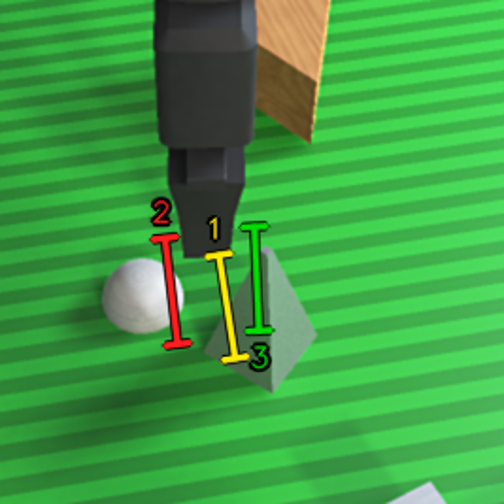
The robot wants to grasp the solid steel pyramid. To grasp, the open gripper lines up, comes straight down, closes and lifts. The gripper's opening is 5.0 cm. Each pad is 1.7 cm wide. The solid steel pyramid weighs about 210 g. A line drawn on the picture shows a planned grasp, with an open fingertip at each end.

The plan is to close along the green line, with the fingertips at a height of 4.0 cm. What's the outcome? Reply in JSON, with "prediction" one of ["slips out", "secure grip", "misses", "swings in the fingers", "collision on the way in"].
{"prediction": "secure grip"}
